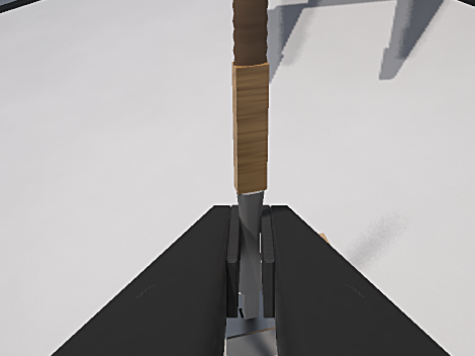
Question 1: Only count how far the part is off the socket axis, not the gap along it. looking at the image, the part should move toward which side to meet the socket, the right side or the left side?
the left side

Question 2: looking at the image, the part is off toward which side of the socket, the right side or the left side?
the right side

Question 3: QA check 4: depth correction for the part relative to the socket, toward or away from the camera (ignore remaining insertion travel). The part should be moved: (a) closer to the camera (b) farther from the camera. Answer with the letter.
b

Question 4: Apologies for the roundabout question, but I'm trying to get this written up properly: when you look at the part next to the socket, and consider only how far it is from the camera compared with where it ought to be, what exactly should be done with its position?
Move it farther from the camera

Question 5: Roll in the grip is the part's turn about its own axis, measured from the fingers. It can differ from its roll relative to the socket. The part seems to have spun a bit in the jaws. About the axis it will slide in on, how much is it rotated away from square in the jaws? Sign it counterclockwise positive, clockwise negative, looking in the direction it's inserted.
16°

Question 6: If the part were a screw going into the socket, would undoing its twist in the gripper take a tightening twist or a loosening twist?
It would take a tightening twist of 16 degrees.

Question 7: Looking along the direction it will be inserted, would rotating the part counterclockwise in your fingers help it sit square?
No
